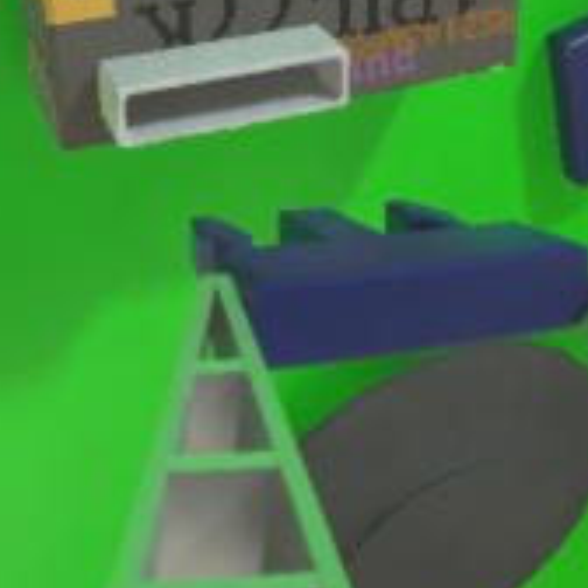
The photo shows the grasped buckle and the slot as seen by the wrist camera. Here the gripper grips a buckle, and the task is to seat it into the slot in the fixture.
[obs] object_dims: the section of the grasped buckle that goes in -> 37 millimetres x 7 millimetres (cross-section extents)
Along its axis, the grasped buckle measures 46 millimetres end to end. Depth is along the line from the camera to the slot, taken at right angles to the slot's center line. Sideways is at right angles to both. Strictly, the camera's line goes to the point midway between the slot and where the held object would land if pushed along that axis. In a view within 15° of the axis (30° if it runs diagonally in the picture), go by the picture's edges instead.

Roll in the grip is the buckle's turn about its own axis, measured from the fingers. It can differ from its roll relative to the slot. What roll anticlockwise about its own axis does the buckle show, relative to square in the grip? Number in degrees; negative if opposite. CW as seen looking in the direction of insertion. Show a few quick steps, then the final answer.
Across its leading end, its midline runs from [302, 208] to [302, 256]
Square in the fingers, that would run from [303, 208] to [301, 256]
So it's rolled about 2° anticlockwise
Answer: 2
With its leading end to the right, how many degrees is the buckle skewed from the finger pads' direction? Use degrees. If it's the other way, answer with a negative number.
-4
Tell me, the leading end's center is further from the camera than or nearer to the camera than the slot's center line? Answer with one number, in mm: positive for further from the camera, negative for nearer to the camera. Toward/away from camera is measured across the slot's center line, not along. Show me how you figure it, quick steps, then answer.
Leading end at [302, 232], slot at [237, 98]
Gap along the axis ≈ 28.9 mm
Pushed straight in, it lands at [237, 150]
Its miss has a component of 39.9 px further from the camera
Scale that way ≈ 5.16 px/mm
Offset = 39.9 / 5.16 = 7.7 mm
Answer: 7.7
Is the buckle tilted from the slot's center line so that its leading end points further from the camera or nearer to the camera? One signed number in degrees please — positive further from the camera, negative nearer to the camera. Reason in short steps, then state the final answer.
Leading end at [302, 232]
30 mm back along its center line: [378, 276]
If it were straight, that would be at [391, 346]
The difference has a component of 52.6 px nearer to the camera
At about 5.87 px/mm, that's 52.6 / 5.87 = 9.0 mm
Its rear end leans asin(9.0 / 30) = 17° that way, so its leading end points further from the camera
Answer: 17
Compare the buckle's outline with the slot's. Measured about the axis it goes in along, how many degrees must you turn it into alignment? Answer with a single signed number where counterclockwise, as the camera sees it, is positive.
+6 degrees
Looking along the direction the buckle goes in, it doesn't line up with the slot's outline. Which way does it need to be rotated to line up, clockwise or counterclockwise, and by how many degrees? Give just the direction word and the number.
counterclockwise 6
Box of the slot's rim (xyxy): [123, 56, 343, 141]
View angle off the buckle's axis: 21°
